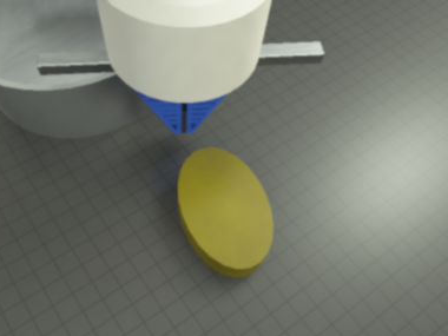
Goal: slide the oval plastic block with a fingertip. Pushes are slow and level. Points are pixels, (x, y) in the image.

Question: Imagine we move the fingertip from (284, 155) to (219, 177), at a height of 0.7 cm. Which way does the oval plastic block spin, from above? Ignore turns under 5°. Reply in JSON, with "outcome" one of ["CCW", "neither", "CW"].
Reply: {"outcome": "CCW"}
